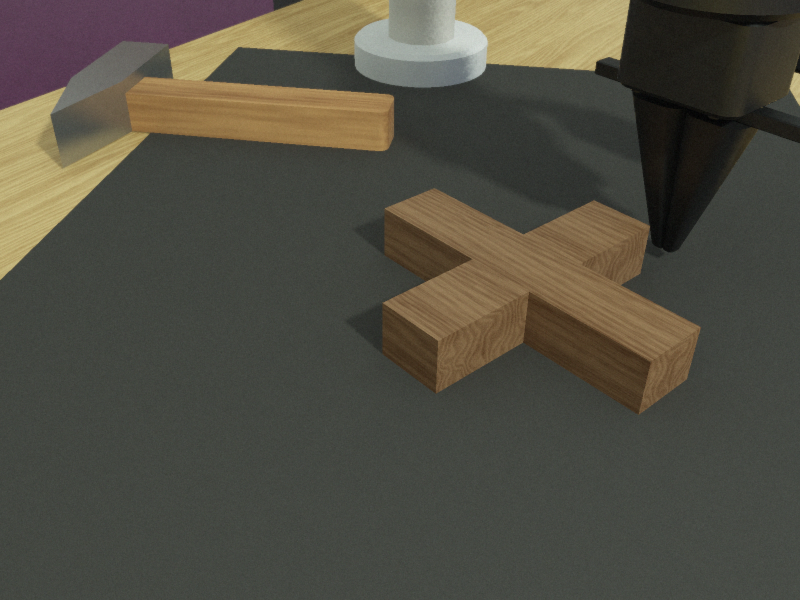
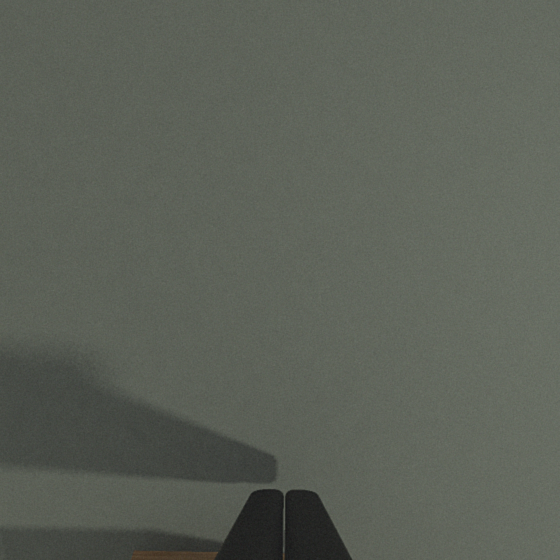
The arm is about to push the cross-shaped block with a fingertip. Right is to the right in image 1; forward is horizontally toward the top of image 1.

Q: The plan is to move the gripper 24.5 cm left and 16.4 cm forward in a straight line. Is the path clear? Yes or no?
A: No
